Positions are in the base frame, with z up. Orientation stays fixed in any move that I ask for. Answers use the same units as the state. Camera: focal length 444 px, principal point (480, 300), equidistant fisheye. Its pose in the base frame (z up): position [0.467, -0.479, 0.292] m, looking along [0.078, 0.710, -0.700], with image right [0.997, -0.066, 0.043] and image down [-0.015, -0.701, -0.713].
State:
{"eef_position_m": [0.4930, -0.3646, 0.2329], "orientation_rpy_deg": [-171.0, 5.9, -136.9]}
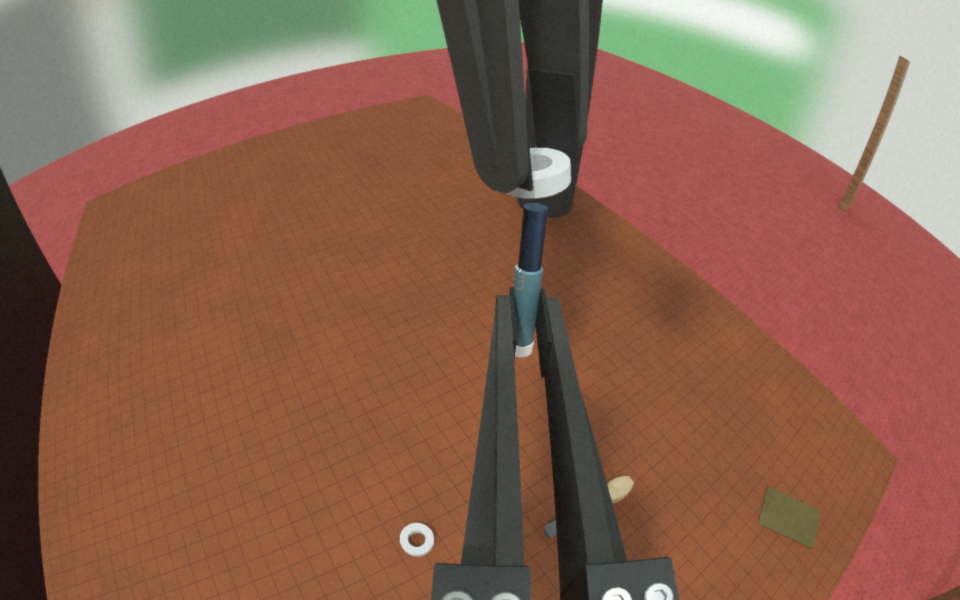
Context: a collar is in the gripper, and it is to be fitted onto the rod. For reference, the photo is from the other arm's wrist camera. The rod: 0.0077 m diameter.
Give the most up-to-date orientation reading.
[-171.0, 5.9, -136.9]
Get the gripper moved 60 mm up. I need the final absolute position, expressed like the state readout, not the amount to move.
[0.4930, -0.3646, 0.2929]
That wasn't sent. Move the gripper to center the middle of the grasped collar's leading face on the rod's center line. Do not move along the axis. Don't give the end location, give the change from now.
[0.0016, 0.0015, -0.0004]
